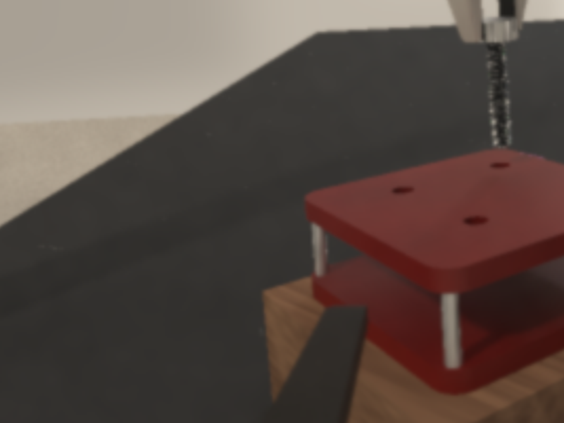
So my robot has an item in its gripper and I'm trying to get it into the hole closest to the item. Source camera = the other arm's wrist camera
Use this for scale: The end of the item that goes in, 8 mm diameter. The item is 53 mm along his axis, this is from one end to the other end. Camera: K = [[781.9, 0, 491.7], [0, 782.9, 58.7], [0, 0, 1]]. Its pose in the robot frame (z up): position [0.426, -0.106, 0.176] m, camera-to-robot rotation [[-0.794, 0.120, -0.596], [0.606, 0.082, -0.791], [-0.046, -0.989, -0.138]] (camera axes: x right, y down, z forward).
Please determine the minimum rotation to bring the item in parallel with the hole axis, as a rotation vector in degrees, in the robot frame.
[1, -2, 0]

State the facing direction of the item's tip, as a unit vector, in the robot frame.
[-0.03, -0.01, -1.00]

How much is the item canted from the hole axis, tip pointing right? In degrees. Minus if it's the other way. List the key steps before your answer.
Tip at [502, 145]
50 mm back along its center line: [494, 26]
If it were straight, that would be at [496, 25]
The difference has a component of 2.1 px left
At about 2.45 px/mm, that's 2.1 / 2.45 = 0.9 mm
Its back end leans asin(0.9 / 50) = 1° that way, so its tip points right
=> 1

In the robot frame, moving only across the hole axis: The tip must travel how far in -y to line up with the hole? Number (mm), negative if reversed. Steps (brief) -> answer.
Move right ≈ -1.1 mm, along [-0.80, 0.61, 0.00]
Move away from the camera ≈ 1.6 mm, along [-0.61, -0.80, 0.00]
y: -1.1 × 0.61 + 1.6 × -0.8 = -2.0 mm
=> 2.0

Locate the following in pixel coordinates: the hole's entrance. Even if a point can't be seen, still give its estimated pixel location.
[500, 165]

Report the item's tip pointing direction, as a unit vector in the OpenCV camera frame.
[0.06, 0.98, 0.17]

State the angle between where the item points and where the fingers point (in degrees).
0°

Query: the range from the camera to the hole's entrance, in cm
33.3 cm

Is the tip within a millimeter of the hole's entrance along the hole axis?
no

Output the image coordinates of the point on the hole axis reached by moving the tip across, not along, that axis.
[499, 144]

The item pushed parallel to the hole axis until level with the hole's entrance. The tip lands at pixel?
[503, 166]
